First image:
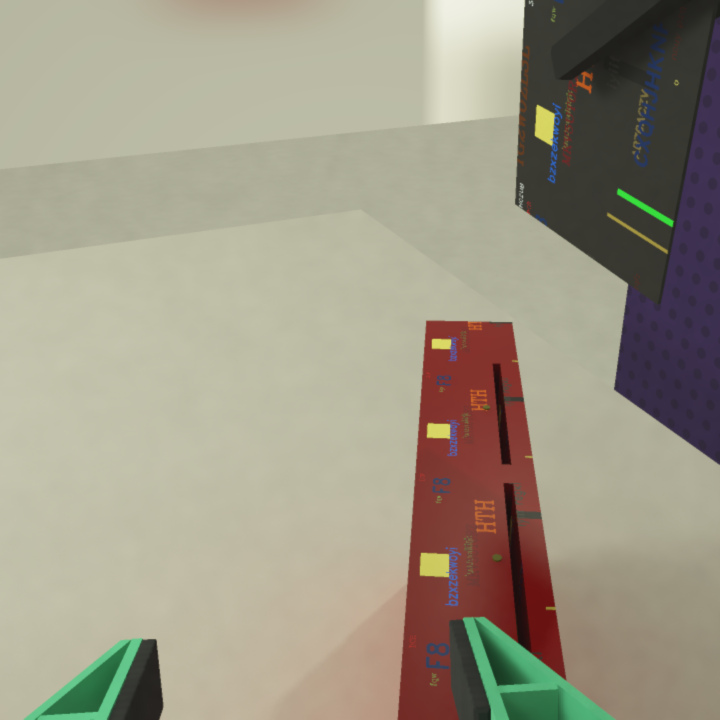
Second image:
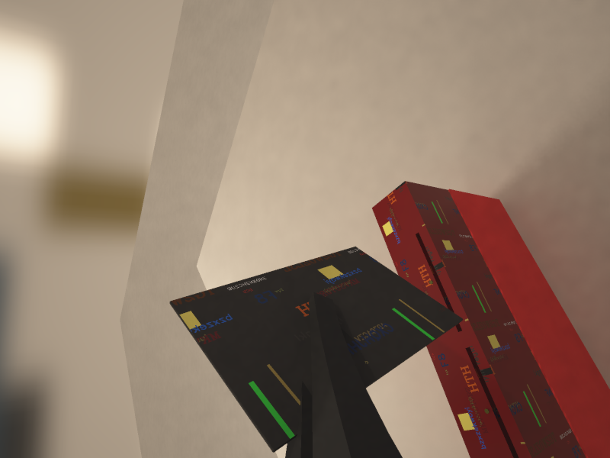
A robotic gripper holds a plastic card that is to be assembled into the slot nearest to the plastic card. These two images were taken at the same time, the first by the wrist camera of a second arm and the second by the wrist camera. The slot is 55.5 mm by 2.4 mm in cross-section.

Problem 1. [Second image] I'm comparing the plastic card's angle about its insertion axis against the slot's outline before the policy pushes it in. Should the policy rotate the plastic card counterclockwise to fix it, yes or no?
No.

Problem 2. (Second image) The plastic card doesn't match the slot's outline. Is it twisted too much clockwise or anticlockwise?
anticlockwise

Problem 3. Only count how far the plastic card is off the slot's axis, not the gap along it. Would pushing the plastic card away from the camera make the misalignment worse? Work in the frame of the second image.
No

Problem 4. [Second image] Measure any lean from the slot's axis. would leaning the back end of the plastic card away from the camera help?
yes

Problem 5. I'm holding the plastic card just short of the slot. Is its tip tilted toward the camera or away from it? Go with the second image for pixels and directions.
Away from the camera.

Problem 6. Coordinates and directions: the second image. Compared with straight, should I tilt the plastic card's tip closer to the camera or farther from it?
Closer to the camera.

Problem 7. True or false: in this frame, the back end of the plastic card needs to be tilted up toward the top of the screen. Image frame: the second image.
True

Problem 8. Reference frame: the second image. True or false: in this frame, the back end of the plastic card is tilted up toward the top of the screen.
False

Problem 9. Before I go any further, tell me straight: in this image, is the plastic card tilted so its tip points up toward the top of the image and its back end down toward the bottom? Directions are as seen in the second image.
Yes
